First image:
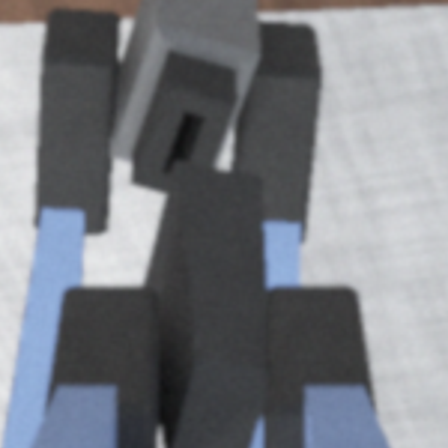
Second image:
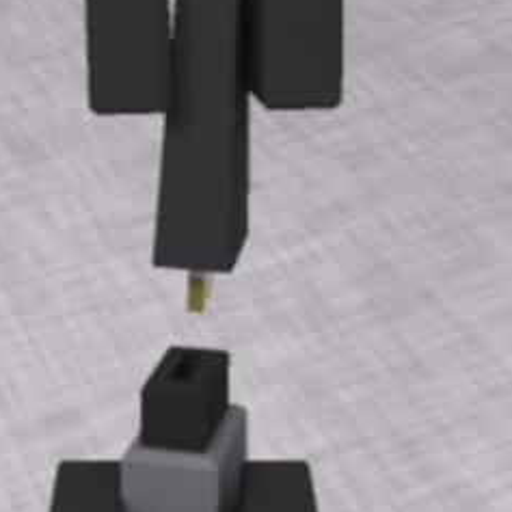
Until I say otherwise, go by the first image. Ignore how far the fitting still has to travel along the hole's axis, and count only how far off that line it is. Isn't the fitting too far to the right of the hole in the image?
Yes
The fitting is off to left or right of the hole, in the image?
Right
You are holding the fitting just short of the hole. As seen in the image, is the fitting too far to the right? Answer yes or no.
Yes
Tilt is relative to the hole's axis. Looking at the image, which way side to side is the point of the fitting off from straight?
Left
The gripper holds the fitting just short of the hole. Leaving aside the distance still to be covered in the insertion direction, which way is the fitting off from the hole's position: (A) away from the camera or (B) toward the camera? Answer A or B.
A
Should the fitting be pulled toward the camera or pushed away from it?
pulled
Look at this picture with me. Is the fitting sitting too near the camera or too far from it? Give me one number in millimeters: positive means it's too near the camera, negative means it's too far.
-1.8 mm
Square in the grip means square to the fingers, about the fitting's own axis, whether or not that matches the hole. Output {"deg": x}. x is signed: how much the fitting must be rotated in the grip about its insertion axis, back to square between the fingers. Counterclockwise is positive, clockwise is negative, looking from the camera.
{"deg": 13}
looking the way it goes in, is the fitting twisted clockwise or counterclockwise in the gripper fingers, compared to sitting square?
clockwise
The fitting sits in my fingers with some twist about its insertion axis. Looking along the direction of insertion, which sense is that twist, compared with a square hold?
Clockwise
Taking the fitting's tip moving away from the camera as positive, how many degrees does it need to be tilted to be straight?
-2°
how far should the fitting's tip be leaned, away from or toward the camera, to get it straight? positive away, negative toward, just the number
-2°
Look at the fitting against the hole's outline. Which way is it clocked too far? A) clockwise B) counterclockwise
B
